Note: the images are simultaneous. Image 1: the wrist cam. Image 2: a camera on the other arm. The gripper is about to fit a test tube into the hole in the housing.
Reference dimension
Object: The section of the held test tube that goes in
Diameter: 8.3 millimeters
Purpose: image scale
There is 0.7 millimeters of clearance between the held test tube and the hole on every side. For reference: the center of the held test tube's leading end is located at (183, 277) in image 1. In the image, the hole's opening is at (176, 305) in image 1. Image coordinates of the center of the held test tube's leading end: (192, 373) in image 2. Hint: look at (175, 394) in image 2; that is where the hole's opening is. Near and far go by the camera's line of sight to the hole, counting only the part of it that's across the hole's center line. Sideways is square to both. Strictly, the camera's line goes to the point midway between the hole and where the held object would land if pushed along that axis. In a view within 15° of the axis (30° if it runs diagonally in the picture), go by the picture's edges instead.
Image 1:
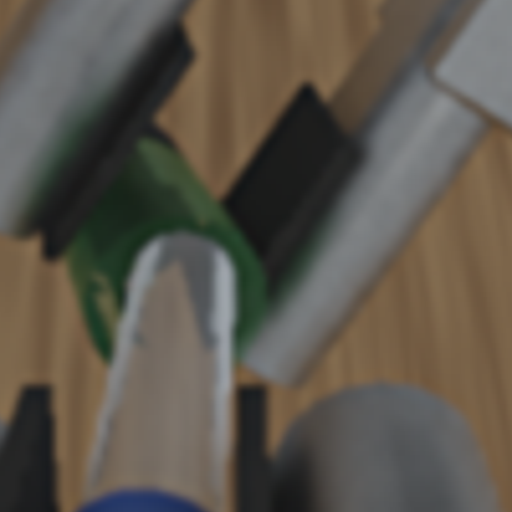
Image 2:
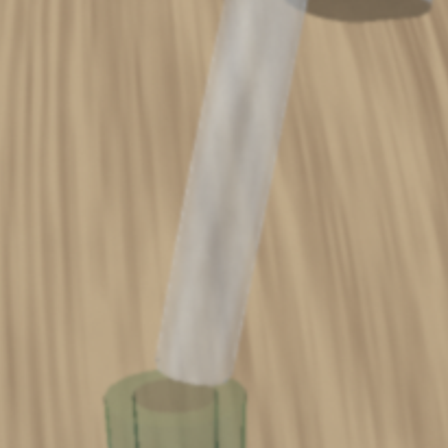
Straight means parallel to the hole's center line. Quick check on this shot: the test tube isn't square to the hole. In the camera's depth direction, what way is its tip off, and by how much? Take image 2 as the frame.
Toward the camera, 6°

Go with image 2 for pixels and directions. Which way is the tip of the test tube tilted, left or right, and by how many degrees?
Left, 11 degrees

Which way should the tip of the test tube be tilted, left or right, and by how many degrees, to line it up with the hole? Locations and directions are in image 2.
Right, 11 degrees

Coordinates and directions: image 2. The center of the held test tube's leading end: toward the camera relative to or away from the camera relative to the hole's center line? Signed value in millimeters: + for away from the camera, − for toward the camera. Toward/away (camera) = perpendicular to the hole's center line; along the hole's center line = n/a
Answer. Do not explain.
-4

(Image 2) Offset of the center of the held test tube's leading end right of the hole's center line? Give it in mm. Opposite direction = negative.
2

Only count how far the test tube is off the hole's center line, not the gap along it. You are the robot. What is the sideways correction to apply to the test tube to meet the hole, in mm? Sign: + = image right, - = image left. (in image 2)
-2 mm
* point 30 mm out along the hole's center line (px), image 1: (252, 453)
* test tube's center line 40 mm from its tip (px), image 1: (154, 493)
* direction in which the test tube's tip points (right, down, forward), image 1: [-0.01, -0.15, 0.99]
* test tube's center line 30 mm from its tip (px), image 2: (246, 93)
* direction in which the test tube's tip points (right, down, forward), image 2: [-0.19, 0.97, 0.17]
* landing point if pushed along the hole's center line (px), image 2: (193, 406)
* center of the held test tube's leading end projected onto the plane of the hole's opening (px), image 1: (175, 262)

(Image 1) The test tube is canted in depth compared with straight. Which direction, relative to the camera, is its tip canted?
Away from the camera

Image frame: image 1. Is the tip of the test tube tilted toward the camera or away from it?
away
